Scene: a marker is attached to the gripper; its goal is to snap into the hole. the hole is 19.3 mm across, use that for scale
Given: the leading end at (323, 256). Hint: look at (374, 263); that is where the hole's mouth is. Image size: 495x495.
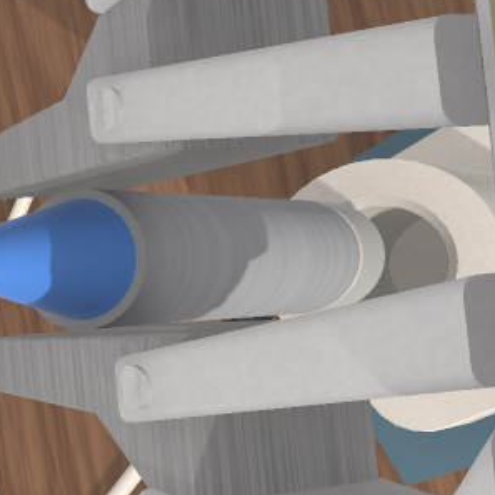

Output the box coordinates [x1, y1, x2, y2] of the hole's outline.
[310, 205, 443, 321]

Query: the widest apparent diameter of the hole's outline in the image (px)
134

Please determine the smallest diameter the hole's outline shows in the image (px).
115

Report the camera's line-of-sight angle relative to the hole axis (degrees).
21

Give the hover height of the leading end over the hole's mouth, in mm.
1.4

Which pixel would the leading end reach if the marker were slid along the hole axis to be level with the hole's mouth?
(327, 256)

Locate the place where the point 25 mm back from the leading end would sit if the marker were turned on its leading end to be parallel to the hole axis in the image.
(250, 255)

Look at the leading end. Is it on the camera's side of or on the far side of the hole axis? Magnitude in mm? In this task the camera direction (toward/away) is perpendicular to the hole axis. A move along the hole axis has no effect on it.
7.0 mm to the far side

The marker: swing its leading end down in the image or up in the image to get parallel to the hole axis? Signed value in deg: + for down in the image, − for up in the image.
1

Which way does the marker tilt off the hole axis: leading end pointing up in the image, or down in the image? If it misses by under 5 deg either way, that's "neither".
neither
